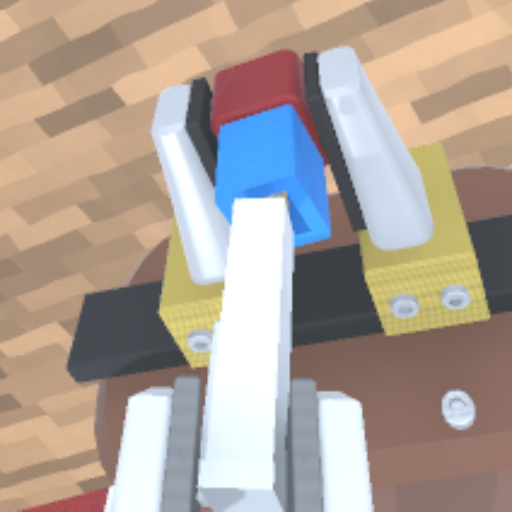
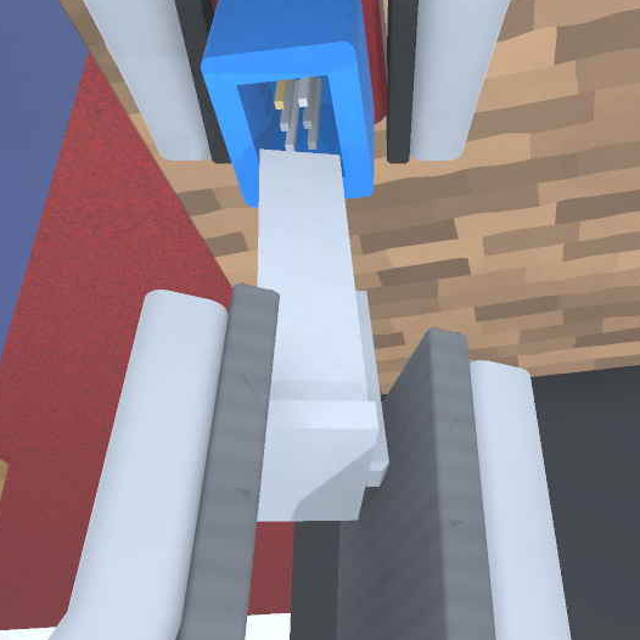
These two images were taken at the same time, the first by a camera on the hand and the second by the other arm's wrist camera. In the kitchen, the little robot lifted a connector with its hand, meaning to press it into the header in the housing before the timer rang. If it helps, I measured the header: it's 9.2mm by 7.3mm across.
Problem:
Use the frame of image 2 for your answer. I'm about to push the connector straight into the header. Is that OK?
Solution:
No. Tilt the connector's back end 5° left and 5° farther from the camera, pivoting on its tip. Roll it 15° counterclockwise, as seen from its back end. Shift the connector 0.8 mm left and 4.2 mm closer to the camera. Then guide it straight in.
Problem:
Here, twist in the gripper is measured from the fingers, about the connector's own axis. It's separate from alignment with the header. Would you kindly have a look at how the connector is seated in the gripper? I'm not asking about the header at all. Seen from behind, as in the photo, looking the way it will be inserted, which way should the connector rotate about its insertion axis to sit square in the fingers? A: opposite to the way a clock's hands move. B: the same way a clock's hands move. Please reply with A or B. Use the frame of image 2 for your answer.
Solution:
B
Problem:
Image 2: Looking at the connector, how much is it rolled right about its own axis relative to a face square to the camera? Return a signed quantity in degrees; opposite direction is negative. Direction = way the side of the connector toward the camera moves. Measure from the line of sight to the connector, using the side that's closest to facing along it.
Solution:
+5
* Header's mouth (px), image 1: [274, 218]
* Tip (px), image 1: [264, 215]
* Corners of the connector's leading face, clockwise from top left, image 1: [234, 197], [284, 195], [293, 232], [246, 233]
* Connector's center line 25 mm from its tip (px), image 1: [248, 448]
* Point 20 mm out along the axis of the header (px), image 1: [277, 377]
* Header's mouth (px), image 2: [294, 133]
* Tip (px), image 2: [297, 195]
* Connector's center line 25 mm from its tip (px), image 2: [307, 421]
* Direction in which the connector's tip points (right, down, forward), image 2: [-0.09, -0.79, 0.61]
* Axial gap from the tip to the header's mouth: 2.5 mm
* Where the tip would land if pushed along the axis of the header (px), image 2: [299, 177]
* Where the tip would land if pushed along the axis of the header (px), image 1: [264, 199]
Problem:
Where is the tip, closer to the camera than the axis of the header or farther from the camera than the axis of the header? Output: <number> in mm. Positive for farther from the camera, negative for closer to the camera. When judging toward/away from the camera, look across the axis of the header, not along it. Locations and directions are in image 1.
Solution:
-4.1
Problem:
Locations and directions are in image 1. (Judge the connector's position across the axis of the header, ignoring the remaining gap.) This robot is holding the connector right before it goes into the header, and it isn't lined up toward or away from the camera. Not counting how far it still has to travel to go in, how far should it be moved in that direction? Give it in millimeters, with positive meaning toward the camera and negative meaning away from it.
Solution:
-4.1 mm
